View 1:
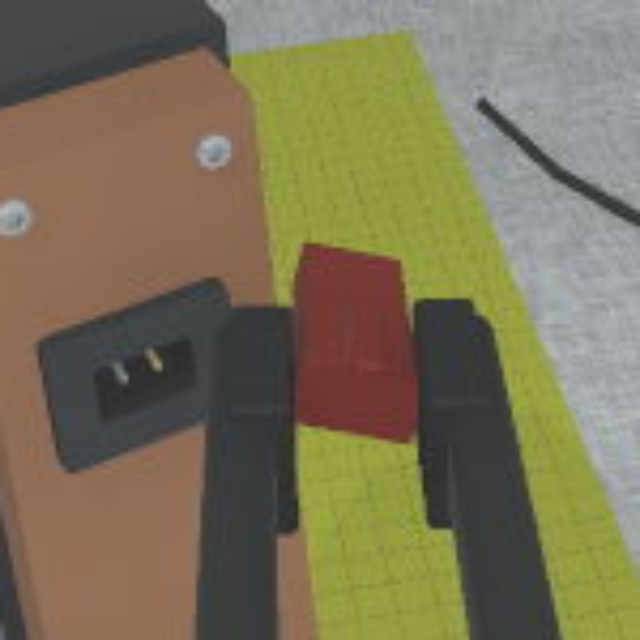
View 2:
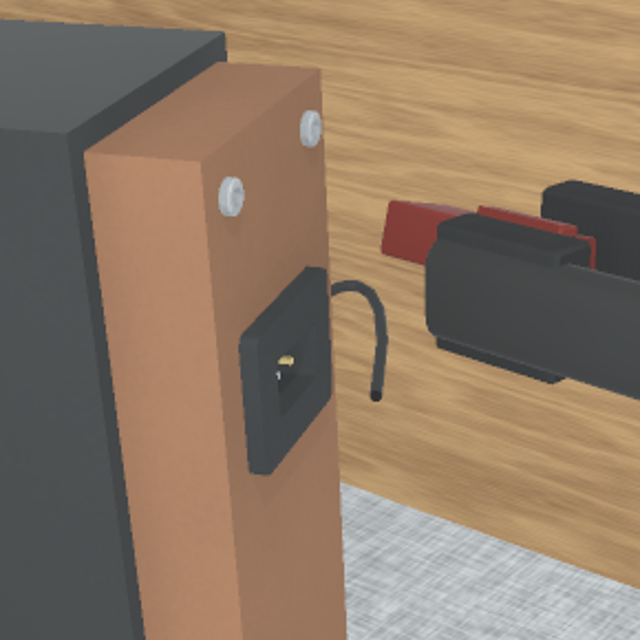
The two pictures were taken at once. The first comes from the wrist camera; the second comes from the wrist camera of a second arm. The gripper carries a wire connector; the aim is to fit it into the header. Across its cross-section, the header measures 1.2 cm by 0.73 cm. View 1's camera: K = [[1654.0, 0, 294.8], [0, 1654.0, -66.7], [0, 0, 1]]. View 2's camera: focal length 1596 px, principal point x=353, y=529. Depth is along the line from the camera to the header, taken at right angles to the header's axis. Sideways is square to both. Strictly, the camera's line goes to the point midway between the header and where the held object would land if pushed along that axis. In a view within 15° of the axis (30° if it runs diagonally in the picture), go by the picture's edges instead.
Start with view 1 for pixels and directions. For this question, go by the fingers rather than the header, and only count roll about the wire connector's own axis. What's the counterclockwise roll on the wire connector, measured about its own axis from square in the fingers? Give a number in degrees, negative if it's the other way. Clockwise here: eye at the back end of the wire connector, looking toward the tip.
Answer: -15.2
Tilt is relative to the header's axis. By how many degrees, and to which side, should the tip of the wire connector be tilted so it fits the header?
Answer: 21.5° to the left
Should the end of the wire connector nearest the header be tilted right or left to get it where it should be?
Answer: left
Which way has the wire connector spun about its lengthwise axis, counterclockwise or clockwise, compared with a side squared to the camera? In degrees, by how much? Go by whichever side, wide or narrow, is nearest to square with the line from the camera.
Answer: 18.1° clockwise
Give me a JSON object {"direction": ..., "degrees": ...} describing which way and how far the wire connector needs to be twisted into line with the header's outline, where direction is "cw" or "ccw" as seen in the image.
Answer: {"direction": "ccw", "degrees": 19.5}
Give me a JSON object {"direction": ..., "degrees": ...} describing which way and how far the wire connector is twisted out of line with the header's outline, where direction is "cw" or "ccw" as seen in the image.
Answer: {"direction": "cw", "degrees": 19.5}
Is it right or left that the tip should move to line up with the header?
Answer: Left
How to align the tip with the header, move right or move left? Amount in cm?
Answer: 2.48 cm left
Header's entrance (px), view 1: x=146, y=380
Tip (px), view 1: x=346, y=274
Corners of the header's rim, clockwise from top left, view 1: x=92, y=372, x=191, y=335, x=198, y=387, x=101, y=424
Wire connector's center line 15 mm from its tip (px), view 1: x=352, y=353
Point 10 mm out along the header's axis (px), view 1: x=180, y=430
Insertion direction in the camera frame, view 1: [-0.44, -0.32, 0.84]
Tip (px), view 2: x=413, y=228
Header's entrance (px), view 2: x=297, y=369
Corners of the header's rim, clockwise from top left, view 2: x=313, y=321, x=316, y=376, x=280, y=420, x=276, y=363
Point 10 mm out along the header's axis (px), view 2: x=377, y=379
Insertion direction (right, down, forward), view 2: [-0.94, -0.15, 0.30]
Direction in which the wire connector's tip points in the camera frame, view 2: [-0.71, -0.31, 0.63]
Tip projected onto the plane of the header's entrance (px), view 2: x=358, y=223
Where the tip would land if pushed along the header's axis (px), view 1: x=317, y=243
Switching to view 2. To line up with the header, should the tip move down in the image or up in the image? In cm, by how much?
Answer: 1.83 cm down
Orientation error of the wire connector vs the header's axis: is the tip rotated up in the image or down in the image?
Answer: Up
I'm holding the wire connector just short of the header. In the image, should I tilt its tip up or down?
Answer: Down
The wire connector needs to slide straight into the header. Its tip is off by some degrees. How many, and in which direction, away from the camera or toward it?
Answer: 23.8 degrees, away from the camera.
